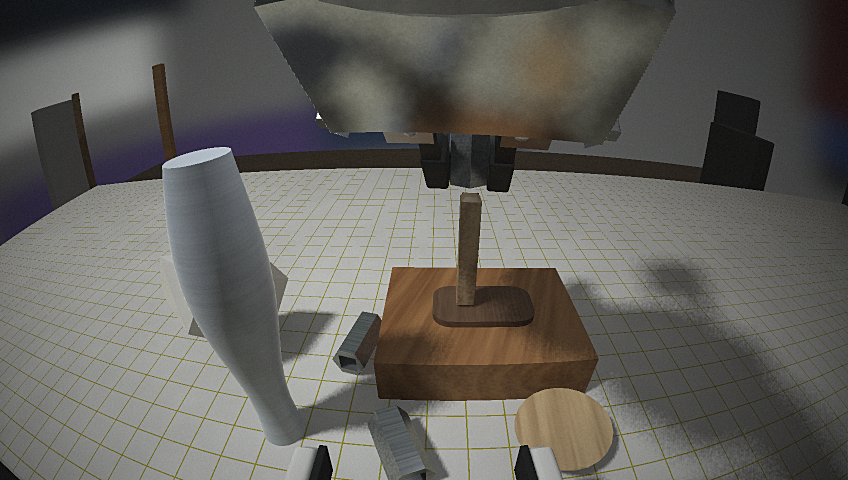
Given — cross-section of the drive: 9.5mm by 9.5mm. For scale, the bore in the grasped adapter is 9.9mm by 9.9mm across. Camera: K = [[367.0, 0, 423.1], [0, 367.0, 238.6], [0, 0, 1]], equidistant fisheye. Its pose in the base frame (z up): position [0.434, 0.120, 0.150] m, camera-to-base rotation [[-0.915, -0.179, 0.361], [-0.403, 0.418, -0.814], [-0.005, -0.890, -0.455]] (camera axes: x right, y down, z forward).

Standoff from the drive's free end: 6.0 mm
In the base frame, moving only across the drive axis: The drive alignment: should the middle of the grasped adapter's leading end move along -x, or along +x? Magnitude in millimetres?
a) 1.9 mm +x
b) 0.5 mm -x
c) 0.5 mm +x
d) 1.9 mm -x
d
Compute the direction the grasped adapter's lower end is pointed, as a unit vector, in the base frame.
[0.00, 0.00, -1.00]
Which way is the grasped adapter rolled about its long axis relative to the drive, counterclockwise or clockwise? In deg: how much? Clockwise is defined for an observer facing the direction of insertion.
Counterclockwise, 1.1°
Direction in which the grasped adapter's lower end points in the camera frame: [0.00, 0.89, 0.46]
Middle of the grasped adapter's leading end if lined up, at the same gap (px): (471, 182)
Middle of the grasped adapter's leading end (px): (467, 181)
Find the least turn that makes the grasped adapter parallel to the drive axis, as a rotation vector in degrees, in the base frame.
[0, 0, 0]
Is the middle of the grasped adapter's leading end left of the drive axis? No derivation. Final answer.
Yes
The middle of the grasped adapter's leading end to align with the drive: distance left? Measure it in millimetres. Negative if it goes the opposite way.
-1.8
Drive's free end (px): (471, 194)
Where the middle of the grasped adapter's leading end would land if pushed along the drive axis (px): (467, 194)
